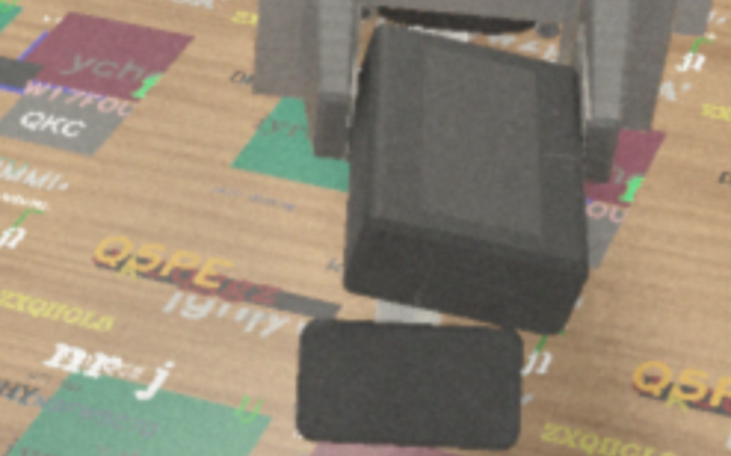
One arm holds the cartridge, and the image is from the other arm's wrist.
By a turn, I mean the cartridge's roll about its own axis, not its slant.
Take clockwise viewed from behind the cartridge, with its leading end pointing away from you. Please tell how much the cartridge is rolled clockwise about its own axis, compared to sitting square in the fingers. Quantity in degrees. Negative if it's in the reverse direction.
-10

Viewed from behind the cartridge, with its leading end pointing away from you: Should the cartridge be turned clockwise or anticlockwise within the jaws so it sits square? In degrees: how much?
10 deg clockwise

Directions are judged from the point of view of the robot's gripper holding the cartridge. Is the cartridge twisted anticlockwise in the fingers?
Yes

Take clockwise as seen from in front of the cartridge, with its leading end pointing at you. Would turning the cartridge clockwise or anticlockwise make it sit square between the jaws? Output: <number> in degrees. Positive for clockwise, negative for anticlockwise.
-10
